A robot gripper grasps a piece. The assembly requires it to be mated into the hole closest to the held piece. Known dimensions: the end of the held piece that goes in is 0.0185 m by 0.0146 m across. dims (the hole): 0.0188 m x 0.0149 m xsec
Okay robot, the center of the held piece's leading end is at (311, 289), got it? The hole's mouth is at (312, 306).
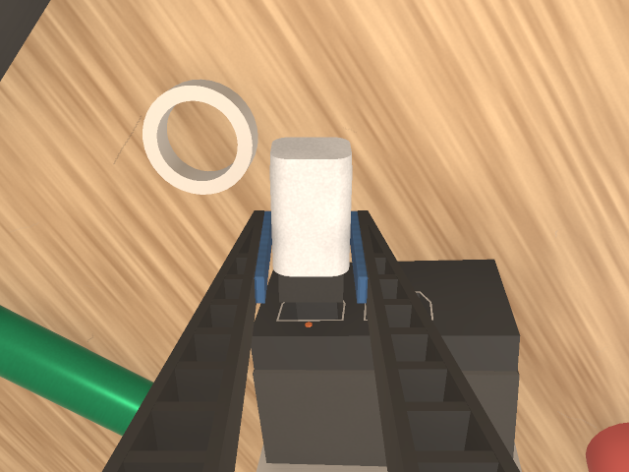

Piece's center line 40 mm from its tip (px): (311, 164)
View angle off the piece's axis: 57°
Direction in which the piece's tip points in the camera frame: [0.00, 0.89, 0.46]
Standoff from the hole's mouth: 6.0 mm
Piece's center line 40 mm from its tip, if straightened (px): (298, 162)
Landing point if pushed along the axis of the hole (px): (312, 306)
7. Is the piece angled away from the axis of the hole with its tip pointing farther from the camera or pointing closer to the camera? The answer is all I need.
Farther
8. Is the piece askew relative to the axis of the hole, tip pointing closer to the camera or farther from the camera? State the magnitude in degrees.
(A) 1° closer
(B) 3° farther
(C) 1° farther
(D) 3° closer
B
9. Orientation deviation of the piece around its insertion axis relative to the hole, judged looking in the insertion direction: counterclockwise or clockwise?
counterclockwise
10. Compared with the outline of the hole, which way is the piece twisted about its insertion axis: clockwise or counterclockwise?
It's twisted counterclockwise.
